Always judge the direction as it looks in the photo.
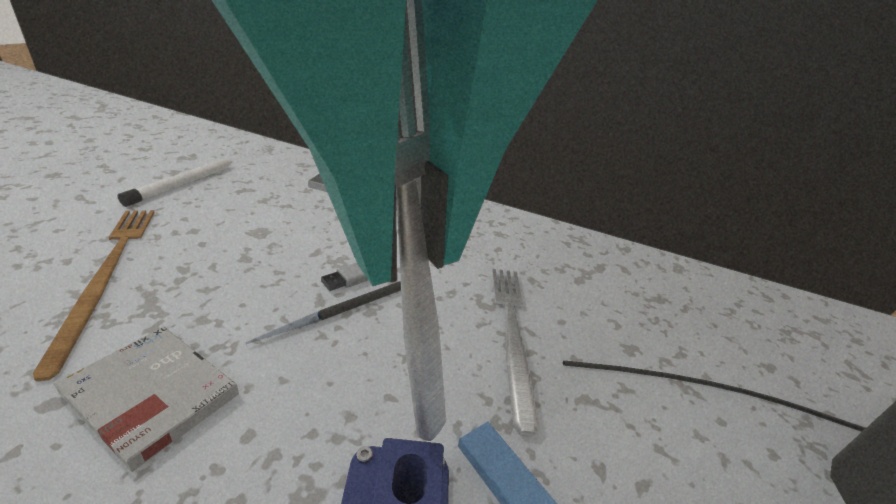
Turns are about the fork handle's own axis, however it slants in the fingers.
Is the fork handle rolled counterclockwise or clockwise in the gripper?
counterclockwise

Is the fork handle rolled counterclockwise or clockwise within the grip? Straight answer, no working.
counterclockwise
